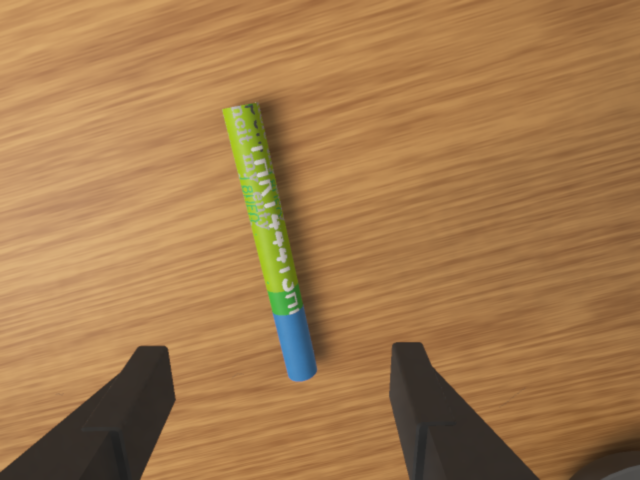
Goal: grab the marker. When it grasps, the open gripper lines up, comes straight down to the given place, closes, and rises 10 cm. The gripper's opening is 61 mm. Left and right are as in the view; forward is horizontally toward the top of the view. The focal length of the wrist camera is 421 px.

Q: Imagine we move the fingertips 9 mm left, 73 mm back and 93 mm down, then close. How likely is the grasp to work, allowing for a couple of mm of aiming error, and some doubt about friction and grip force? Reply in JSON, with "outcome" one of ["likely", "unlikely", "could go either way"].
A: {"outcome": "could go either way"}

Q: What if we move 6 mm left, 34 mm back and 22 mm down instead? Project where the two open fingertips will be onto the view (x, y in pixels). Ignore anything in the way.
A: (187, 413) and (357, 410)
